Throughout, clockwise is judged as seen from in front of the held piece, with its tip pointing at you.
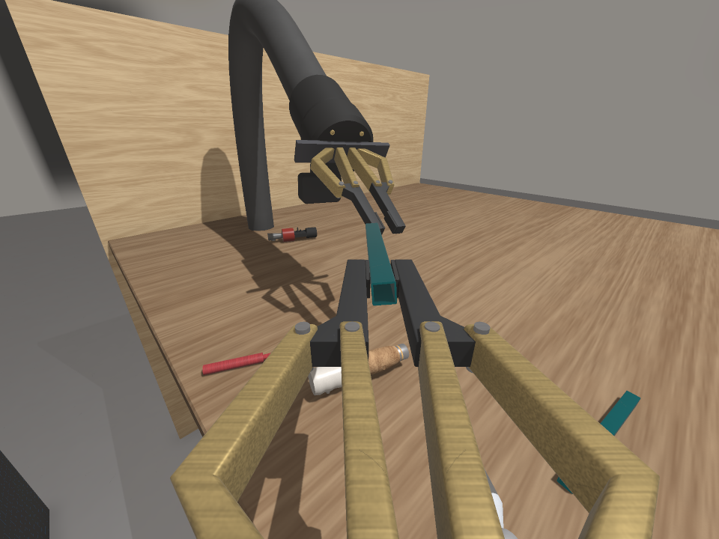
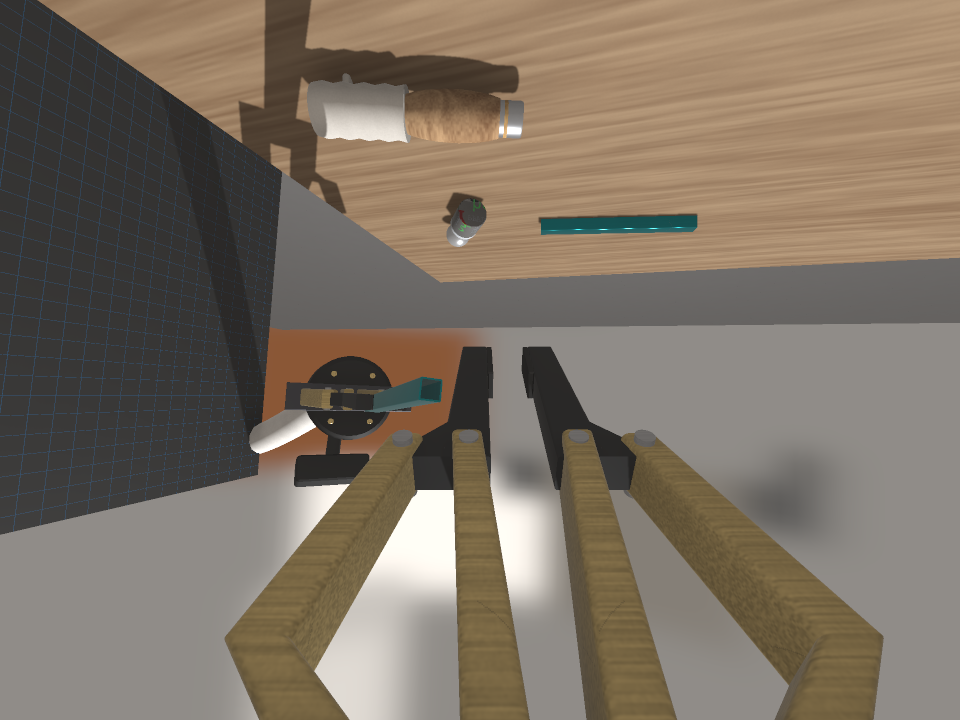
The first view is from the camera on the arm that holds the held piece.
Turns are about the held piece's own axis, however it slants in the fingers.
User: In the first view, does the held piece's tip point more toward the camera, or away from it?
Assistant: Away

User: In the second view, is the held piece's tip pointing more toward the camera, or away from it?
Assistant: Toward

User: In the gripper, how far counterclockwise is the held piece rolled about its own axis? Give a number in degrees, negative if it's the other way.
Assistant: -5
